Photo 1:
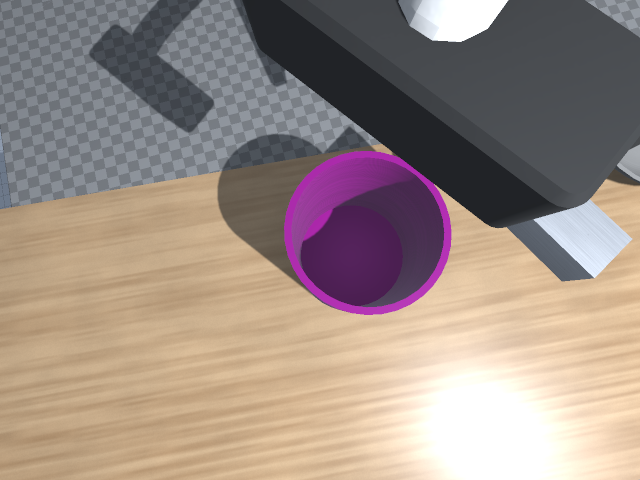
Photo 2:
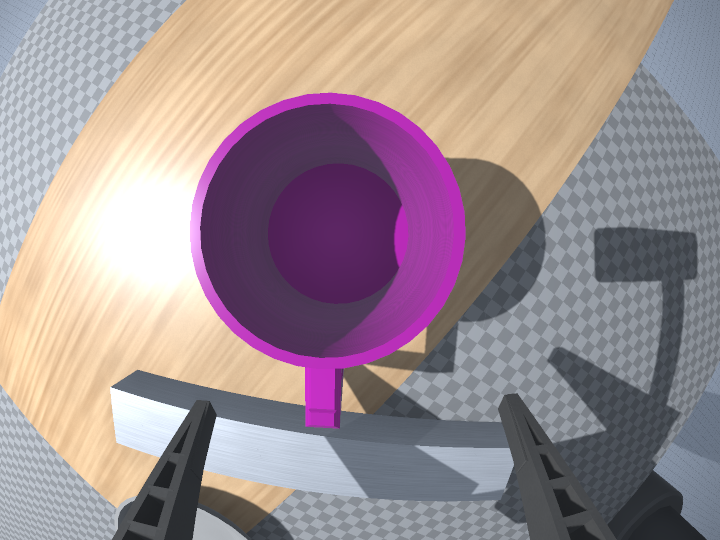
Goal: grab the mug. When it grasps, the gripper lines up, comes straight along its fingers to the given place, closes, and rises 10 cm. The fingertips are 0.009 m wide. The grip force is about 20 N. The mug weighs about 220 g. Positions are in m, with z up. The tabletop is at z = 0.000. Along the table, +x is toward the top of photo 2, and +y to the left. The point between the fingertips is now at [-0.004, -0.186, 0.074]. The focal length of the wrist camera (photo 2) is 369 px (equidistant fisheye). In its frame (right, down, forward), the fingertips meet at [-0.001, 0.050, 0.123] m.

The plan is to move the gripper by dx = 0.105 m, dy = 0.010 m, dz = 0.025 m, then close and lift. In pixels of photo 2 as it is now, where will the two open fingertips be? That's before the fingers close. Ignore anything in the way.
[144, 94] and [509, 79]

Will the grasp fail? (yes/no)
yes
